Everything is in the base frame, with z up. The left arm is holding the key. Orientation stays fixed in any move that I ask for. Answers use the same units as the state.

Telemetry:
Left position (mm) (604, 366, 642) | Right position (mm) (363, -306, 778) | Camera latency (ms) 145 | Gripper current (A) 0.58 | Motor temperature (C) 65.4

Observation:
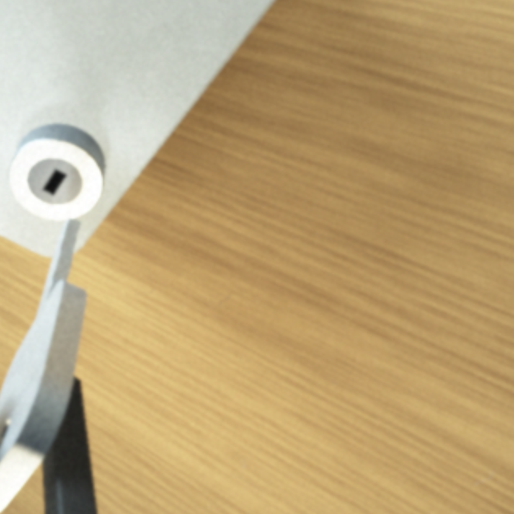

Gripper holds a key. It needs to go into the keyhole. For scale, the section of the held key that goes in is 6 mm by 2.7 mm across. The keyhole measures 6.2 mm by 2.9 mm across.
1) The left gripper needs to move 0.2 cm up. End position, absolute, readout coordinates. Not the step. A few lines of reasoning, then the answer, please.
Now at (604, 366, 642)
Move by (0, 0, 2)
x: 604 + 0 = 604
y: 366 + 0 = 366
z: 642 + 2 = 644
Answer: (604, 366, 644)
